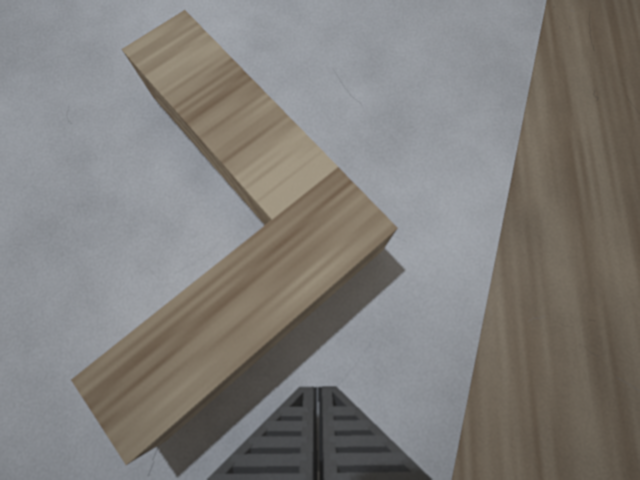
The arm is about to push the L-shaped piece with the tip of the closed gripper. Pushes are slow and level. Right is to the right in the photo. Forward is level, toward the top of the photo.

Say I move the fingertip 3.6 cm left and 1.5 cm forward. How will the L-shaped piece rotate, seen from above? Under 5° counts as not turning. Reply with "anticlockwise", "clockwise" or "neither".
clockwise

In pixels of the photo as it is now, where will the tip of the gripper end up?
(185, 337)

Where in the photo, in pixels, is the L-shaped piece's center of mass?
(242, 216)

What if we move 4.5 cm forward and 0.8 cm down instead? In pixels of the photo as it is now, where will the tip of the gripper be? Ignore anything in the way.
(318, 240)

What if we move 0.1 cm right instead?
(320, 397)
